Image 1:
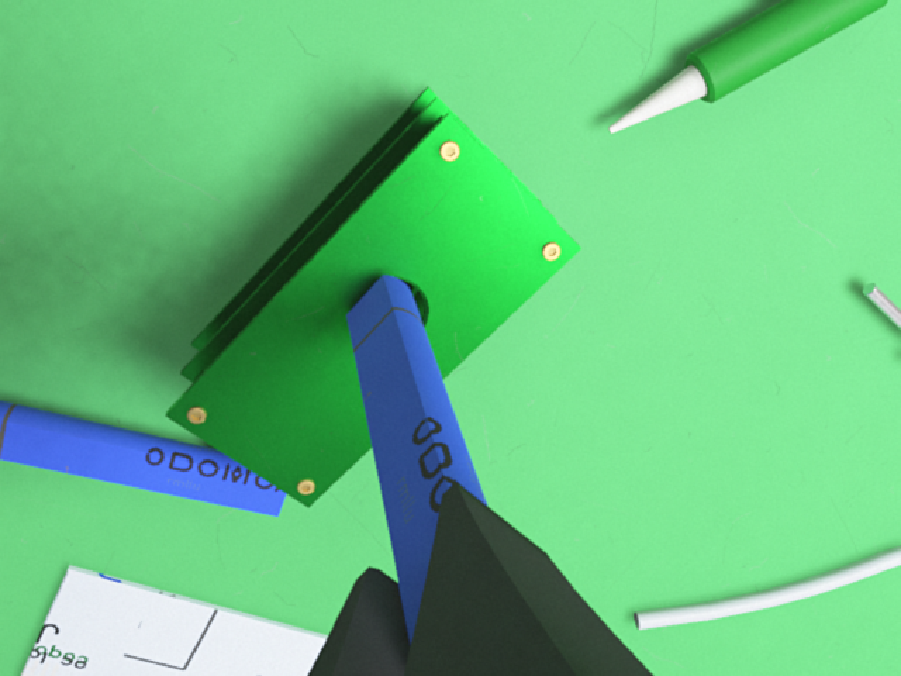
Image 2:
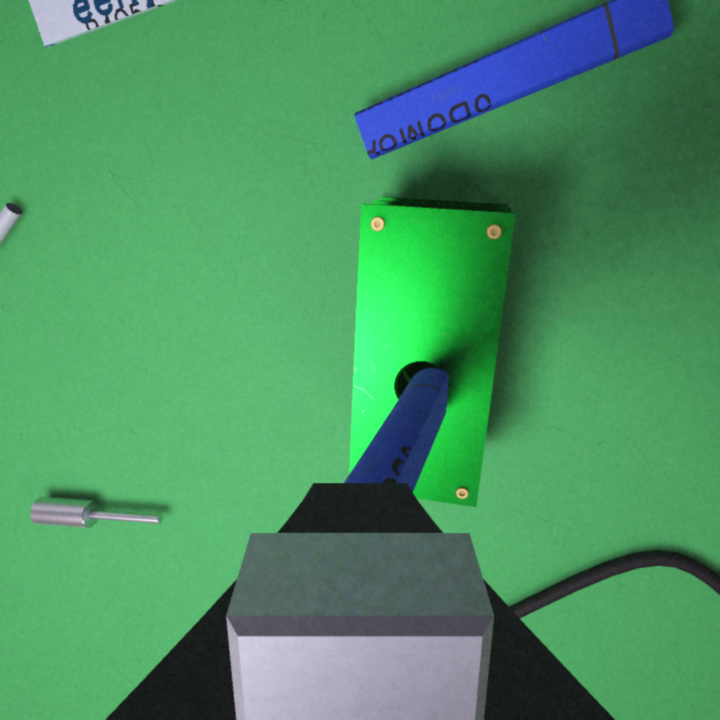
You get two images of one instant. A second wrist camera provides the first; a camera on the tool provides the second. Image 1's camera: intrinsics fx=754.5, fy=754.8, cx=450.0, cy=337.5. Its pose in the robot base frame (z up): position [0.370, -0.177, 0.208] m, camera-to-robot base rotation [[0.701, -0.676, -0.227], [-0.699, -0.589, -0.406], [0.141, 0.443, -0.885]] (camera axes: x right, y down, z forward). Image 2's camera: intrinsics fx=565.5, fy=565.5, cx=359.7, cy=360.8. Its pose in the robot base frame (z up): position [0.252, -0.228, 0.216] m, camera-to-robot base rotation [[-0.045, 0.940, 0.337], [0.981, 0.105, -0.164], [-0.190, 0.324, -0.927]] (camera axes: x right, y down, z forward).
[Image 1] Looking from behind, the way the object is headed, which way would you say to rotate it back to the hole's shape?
Clockwise.
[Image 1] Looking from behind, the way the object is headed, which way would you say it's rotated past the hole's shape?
Counterclockwise.
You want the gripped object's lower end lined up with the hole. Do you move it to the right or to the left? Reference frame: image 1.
Right
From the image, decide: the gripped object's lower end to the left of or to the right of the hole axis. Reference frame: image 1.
Left
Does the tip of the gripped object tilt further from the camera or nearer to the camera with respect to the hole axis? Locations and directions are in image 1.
Nearer
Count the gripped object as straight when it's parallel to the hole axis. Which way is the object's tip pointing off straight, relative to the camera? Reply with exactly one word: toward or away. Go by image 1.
toward
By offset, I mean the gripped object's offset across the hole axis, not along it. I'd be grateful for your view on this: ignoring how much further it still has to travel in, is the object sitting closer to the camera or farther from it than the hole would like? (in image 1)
closer
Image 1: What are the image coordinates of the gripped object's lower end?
(379, 305)
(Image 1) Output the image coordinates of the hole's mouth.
(390, 312)
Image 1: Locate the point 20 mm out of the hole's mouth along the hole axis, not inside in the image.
(397, 349)
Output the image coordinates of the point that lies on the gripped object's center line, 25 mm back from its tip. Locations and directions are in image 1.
(395, 363)
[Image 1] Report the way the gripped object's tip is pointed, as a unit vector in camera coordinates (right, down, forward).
[-0.21, -0.51, 0.83]
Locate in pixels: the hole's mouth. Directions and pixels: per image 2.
(421, 387)
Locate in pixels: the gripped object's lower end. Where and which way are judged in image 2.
(433, 391)
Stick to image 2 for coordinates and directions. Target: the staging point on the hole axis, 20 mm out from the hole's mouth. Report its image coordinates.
(415, 411)
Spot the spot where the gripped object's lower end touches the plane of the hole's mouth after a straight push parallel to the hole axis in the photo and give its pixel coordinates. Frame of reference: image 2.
(433, 389)
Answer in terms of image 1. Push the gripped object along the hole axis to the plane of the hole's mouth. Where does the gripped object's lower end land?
(379, 301)
